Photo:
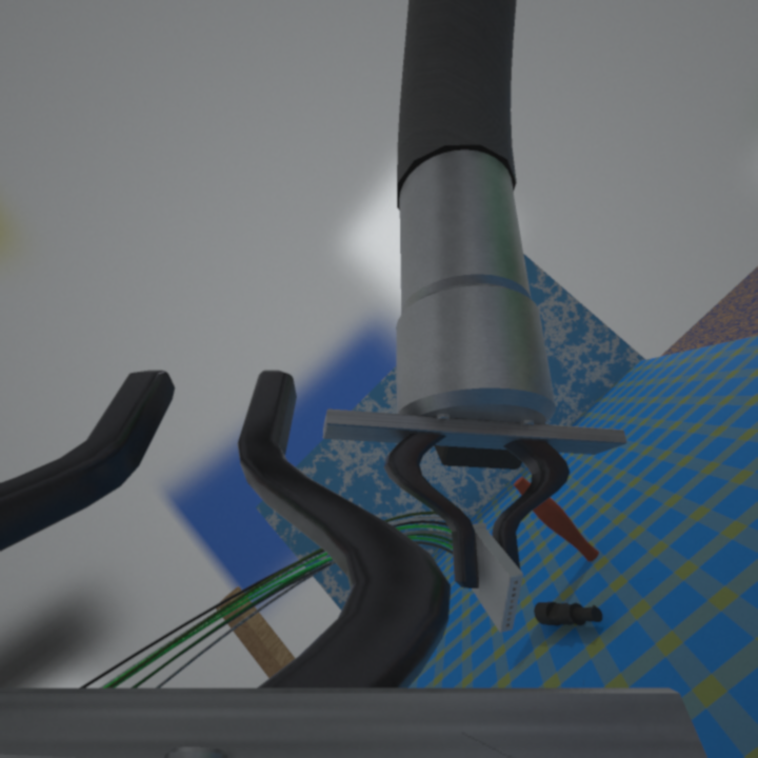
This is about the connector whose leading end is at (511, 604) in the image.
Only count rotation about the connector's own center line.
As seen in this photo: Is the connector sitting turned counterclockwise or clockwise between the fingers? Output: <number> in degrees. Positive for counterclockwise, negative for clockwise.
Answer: 5
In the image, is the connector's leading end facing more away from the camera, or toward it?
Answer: Toward
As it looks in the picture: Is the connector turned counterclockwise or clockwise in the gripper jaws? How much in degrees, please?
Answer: Counterclockwise, 5°
